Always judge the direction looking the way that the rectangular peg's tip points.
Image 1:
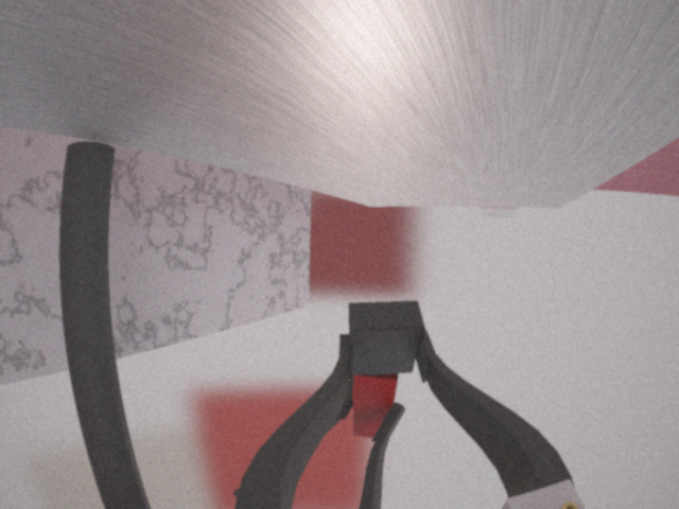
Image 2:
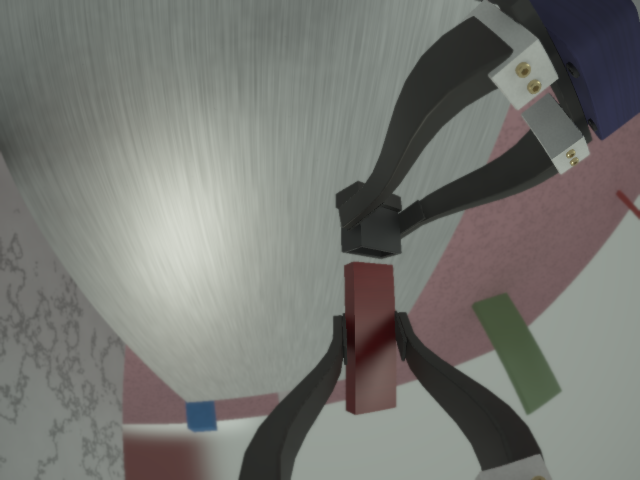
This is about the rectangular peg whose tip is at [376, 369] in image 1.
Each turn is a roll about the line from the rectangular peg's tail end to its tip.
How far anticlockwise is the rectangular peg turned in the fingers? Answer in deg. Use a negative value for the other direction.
-27
